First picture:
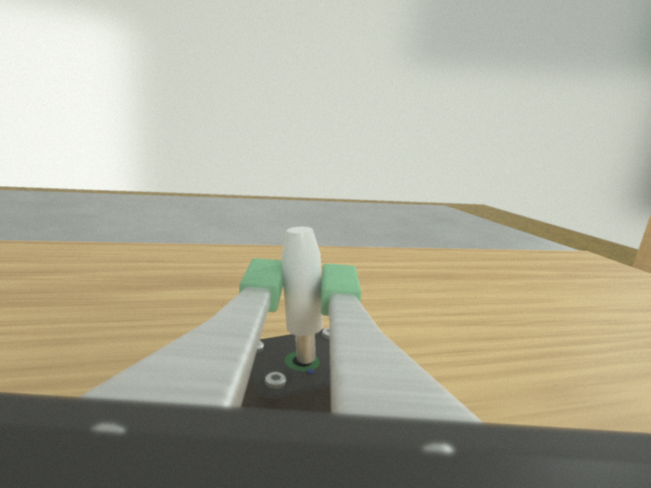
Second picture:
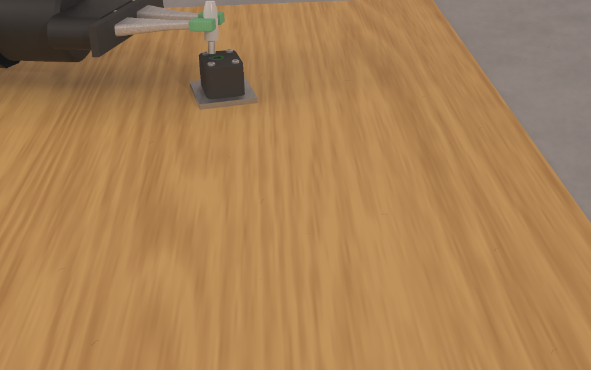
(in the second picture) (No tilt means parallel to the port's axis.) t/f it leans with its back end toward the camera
false
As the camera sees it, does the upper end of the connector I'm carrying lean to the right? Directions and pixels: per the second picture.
Yes
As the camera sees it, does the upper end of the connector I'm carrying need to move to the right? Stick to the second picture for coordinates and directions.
No
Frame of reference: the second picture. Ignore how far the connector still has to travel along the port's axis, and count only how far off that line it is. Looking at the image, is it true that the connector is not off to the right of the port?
Yes
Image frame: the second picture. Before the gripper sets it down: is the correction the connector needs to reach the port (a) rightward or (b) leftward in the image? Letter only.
a
